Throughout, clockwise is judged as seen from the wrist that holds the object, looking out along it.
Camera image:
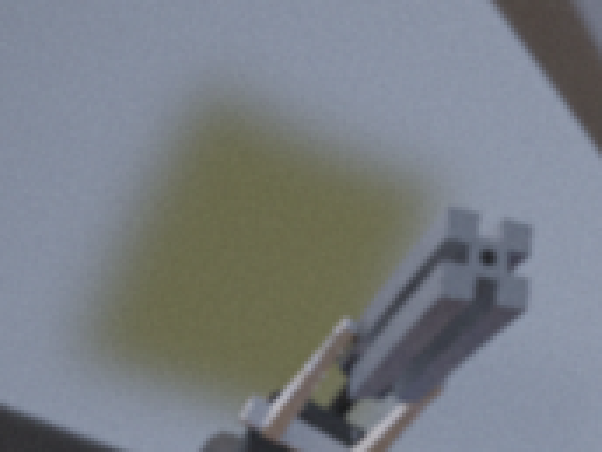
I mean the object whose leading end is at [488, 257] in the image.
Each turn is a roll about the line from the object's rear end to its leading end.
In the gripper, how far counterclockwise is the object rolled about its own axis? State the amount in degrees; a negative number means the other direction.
-25
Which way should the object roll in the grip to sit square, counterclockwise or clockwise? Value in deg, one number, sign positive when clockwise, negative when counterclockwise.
-25
